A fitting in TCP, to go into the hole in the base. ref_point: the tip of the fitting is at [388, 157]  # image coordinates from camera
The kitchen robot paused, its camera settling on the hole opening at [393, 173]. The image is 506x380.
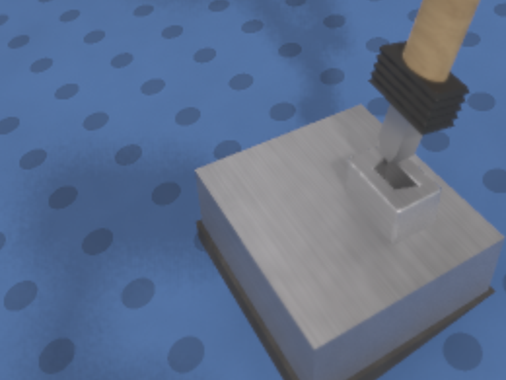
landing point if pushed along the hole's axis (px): [388, 159]
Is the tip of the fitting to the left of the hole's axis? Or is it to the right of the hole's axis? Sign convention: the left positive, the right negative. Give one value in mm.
1.8
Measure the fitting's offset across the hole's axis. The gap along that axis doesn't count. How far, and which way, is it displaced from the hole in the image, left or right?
1.8 mm left
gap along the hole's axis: 0.5 mm
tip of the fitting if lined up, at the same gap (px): [394, 171]
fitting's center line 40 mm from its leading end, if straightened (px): [406, 17]
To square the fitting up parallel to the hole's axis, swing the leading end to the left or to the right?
right
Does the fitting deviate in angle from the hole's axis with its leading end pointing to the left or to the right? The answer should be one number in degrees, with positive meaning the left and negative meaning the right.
11
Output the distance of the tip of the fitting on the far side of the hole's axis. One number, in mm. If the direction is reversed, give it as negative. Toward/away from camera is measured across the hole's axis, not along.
4.6
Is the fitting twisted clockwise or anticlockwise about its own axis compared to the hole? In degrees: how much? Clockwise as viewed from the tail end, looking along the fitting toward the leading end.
0 deg
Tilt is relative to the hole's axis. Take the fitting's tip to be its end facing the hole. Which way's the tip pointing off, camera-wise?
Toward the camera.
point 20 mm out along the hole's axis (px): [402, 109]
